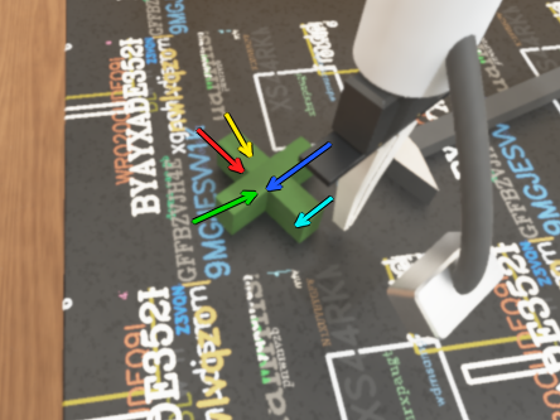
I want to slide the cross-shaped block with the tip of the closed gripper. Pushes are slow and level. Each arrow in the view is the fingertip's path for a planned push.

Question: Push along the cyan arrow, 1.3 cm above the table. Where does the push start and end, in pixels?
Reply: From [330, 198] to [297, 224]

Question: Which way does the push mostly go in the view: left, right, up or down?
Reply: left

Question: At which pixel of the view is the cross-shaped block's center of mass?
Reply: [267, 184]

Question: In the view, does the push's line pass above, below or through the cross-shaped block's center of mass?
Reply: Below it

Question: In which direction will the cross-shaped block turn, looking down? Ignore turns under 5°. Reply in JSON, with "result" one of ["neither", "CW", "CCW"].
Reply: {"result": "CW"}
